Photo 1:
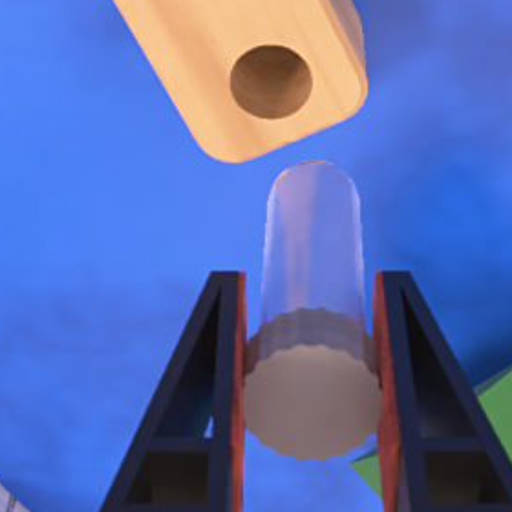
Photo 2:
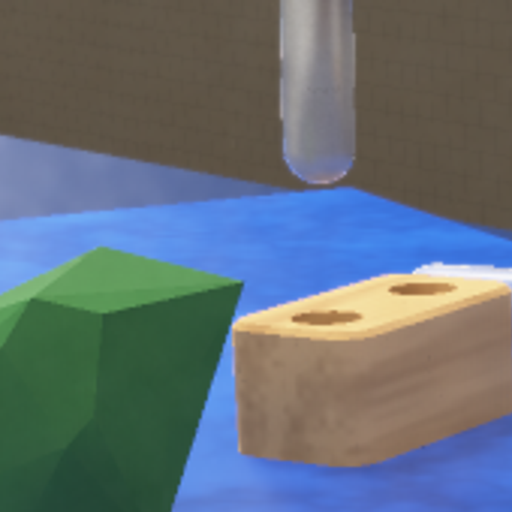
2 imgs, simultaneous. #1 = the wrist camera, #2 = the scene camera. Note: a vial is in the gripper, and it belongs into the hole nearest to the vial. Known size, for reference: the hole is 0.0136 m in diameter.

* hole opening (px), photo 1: (271, 82)
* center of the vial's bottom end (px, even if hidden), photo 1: (313, 184)
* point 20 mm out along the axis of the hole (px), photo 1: (268, 141)
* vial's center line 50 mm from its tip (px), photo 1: (311, 397)
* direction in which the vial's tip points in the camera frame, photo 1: [0.03, -0.46, 0.89]
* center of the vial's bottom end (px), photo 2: (320, 183)
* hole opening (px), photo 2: (326, 317)
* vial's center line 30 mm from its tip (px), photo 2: (316, 13)
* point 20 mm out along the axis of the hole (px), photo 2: (322, 209)
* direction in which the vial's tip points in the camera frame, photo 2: [0.00, 0.96, 0.27]
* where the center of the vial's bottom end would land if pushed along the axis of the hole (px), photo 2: (326, 325)
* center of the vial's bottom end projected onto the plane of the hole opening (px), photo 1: (312, 103)
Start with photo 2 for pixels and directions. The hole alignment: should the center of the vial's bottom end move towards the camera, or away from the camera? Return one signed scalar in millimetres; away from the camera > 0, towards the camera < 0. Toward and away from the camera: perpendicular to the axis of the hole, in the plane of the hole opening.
7.7
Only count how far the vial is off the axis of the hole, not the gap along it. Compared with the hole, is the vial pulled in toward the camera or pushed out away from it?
Pulled in
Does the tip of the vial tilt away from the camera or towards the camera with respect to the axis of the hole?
towards
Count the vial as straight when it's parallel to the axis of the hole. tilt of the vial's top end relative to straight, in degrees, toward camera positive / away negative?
-2°
